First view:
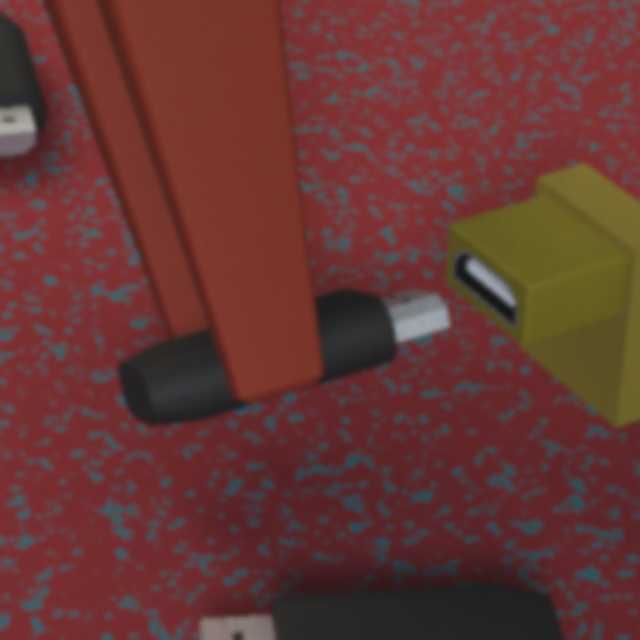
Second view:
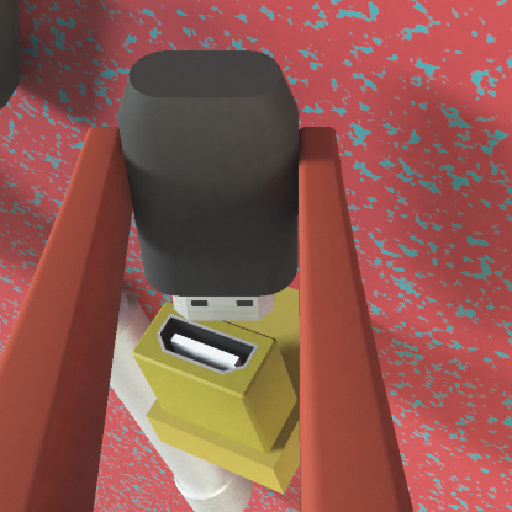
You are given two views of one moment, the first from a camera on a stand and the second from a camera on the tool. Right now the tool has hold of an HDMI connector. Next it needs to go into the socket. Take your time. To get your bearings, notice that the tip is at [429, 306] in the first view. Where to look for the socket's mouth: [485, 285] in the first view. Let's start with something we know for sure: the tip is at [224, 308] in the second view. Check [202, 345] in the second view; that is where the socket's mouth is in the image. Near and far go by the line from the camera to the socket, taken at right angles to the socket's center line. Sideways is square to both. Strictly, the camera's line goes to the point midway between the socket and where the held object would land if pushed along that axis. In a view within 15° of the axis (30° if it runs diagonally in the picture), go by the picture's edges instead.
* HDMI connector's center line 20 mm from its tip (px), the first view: [298, 345]
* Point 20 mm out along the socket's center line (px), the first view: [365, 322]
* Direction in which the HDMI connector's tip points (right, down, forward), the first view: [0.91, -0.25, 0.34]
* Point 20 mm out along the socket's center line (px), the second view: [165, 264]
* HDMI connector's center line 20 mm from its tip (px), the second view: [216, 215]
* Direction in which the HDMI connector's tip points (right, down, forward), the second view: [0.00, 0.71, 0.71]
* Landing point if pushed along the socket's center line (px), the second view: [235, 334]
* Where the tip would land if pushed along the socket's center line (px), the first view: [469, 293]
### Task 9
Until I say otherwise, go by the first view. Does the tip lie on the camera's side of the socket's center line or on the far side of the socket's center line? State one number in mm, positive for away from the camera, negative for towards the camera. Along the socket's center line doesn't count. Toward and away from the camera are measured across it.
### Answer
4.9
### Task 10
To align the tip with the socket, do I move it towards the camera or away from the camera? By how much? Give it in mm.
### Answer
4.9 mm towards
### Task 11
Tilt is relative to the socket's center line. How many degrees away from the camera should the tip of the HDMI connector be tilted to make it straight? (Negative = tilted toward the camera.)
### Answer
10.4°
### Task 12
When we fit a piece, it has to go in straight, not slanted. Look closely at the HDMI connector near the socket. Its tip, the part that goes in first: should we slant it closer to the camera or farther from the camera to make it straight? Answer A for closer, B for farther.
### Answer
B
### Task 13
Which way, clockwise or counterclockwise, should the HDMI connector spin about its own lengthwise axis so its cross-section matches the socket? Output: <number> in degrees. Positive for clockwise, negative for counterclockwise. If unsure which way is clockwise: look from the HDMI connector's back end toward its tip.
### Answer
27.6
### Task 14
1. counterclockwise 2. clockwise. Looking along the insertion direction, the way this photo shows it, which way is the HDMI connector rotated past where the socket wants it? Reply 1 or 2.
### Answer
1
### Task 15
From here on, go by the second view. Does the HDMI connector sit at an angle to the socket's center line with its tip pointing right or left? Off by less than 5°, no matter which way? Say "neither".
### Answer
Left
